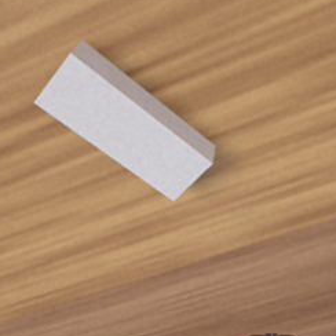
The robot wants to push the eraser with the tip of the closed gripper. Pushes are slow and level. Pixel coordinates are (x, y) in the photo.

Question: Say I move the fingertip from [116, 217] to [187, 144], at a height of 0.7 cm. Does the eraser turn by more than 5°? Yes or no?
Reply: Yes
